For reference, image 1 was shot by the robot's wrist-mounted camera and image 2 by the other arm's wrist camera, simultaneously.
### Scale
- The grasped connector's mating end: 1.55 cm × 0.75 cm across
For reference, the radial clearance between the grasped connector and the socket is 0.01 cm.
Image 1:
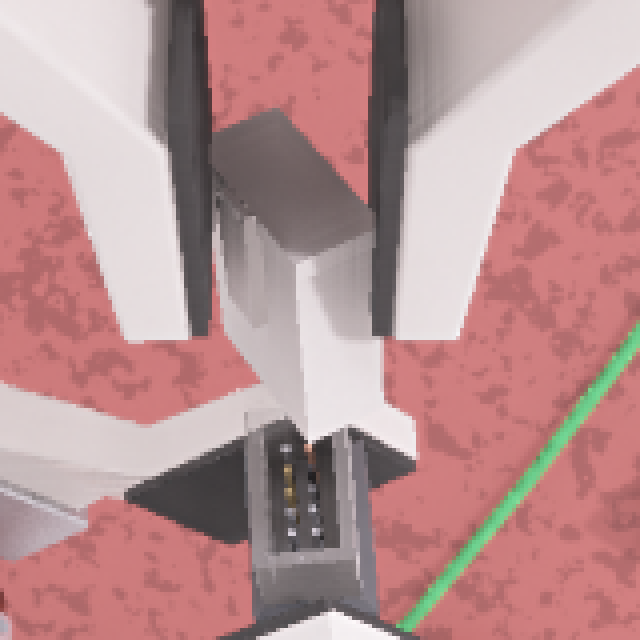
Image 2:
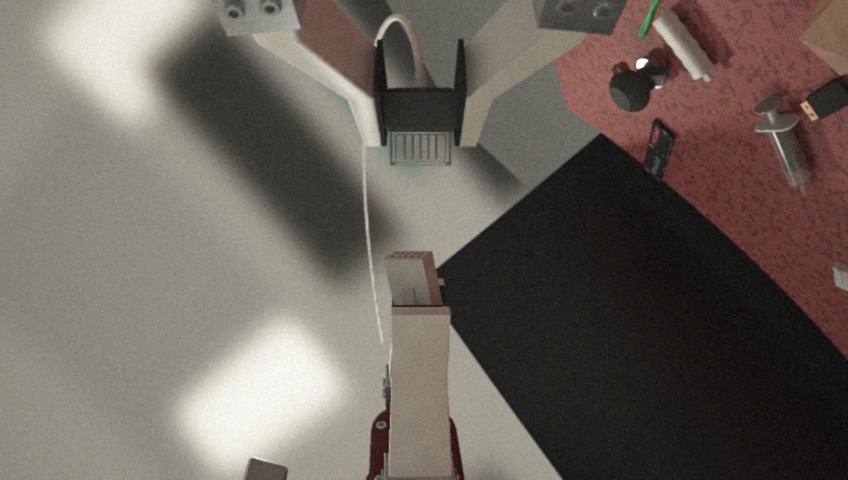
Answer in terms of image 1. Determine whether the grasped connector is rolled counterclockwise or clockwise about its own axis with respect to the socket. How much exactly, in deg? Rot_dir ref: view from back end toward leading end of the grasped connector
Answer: 27° counterclockwise
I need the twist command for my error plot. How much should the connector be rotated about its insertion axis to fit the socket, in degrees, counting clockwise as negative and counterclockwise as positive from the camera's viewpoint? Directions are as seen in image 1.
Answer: -27°
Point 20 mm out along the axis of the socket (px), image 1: (278, 392)
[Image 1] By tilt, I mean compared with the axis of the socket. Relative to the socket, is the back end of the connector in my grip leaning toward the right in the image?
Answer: Yes
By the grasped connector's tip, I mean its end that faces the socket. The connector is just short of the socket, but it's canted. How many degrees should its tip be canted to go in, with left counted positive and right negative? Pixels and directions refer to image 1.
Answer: -4°
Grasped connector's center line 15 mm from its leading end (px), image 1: (292, 254)
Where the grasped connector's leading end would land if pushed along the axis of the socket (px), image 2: (406, 162)
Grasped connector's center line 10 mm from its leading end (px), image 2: (413, 281)
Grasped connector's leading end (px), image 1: (302, 370)
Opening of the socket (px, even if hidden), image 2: (420, 163)
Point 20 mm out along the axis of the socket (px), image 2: (420, 224)
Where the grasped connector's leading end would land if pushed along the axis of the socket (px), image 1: (331, 519)
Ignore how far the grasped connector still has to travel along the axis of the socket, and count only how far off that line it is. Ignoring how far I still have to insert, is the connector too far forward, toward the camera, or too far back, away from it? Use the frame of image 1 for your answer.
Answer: It's too far forward.
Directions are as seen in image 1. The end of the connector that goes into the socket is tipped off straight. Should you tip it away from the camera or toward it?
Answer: away
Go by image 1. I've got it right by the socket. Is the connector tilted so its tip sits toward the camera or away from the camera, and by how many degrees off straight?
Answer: Tip toward the camera, 10°
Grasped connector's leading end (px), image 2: (407, 254)
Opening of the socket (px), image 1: (299, 483)
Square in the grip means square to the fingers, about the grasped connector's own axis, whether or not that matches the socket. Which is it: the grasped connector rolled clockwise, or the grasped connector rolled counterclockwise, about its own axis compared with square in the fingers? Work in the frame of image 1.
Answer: Counterclockwise
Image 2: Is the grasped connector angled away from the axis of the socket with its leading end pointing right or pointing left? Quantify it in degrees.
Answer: 11° left
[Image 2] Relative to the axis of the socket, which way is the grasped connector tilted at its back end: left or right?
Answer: Right
